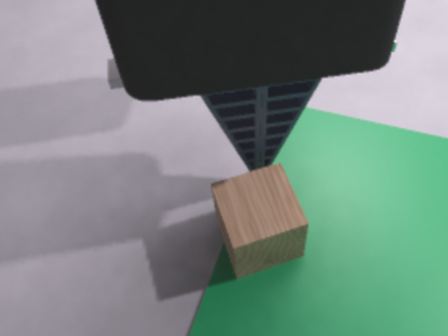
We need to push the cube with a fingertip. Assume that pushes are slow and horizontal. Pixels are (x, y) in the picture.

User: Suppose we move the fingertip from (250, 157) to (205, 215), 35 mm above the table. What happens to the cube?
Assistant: It slides, and turns counterclockwise by about 30° (seen from above).
